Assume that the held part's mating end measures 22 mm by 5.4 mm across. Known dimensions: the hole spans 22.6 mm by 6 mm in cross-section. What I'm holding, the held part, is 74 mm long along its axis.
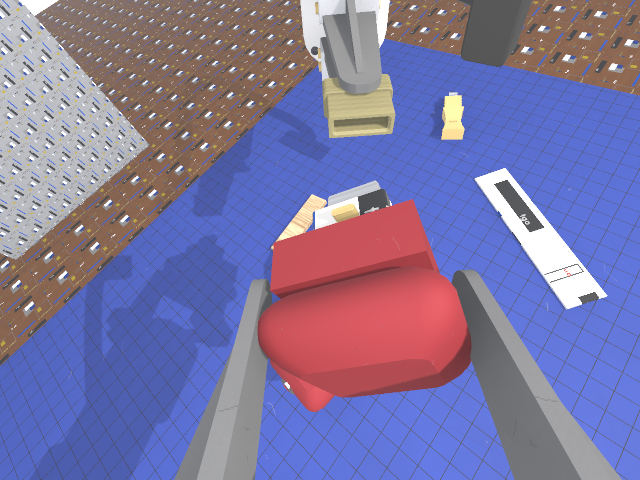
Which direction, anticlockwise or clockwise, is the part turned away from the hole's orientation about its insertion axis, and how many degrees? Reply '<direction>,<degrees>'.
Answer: anticlockwise,22
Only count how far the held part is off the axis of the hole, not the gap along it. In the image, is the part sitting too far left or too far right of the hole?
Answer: Left
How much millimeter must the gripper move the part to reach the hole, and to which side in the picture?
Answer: 6.9 mm to the right
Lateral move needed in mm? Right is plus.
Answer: 6.9 mm
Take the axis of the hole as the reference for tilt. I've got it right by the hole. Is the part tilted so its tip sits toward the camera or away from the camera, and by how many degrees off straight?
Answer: Tip away from the camera, 4°
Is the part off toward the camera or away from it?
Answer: away
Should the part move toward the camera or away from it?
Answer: toward
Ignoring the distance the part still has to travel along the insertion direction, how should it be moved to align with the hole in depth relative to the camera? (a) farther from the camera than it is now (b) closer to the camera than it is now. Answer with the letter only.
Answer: b
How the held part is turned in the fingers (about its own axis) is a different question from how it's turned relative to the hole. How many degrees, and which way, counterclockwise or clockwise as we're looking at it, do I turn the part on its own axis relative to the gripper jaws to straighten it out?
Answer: 22 degrees clockwise
